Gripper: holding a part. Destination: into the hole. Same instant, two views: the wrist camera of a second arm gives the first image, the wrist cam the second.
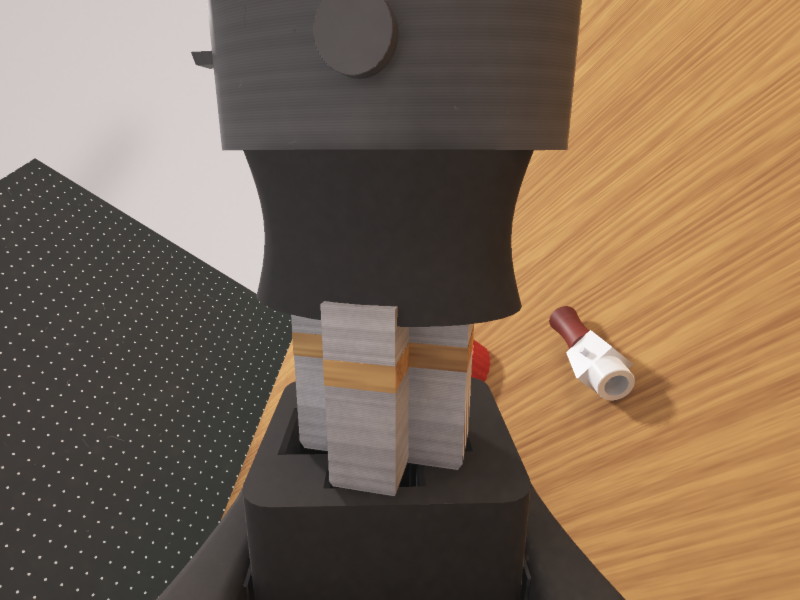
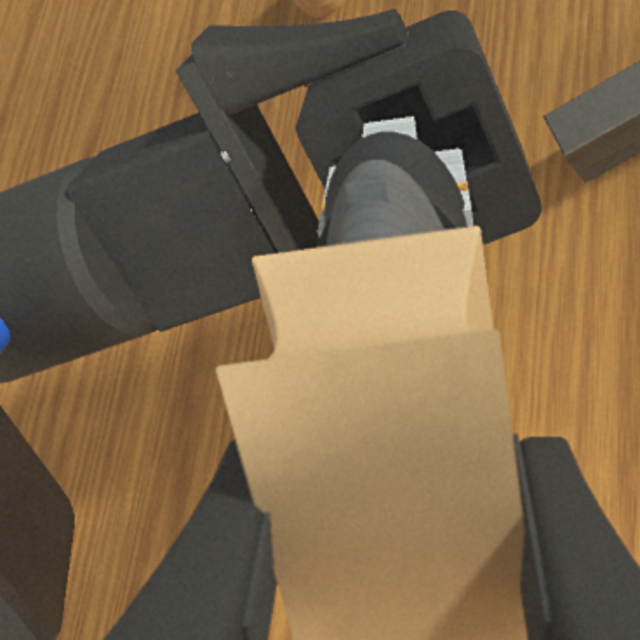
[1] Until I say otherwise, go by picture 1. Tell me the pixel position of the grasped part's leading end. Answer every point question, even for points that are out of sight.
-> [386, 442]
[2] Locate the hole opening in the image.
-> [376, 428]
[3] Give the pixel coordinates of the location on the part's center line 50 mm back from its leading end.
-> [383, 183]
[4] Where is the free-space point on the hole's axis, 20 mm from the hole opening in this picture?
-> [375, 338]
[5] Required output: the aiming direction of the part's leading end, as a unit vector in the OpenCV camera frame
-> [0.00, 0.96, 0.29]
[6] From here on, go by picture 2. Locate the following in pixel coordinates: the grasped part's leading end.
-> [399, 178]
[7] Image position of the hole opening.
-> [416, 162]
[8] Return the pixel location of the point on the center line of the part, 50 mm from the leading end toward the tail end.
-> [398, 289]
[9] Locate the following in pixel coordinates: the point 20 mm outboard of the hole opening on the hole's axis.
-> [418, 199]
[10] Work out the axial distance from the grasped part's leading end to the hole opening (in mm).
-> 0.2 mm
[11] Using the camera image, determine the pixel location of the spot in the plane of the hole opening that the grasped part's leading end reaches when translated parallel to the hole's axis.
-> [399, 177]
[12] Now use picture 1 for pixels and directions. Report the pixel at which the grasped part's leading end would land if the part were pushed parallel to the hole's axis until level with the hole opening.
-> [386, 442]
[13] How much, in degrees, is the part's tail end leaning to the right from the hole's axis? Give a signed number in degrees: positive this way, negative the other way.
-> 0
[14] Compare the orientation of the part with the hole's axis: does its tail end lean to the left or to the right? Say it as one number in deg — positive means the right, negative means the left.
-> 0
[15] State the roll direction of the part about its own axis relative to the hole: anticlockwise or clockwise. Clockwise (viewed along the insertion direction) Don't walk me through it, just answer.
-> Clockwise
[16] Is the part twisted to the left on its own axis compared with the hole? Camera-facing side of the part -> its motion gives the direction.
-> Yes
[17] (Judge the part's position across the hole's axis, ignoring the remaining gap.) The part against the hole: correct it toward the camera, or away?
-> away
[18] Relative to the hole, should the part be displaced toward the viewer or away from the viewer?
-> Away from the viewer
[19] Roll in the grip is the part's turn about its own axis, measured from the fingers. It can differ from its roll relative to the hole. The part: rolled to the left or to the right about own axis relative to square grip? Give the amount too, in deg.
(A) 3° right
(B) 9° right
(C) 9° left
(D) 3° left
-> B
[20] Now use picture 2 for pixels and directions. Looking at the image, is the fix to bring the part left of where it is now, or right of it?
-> The fix is to bring it right.
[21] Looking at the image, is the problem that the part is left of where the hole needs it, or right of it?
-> It's left of it.
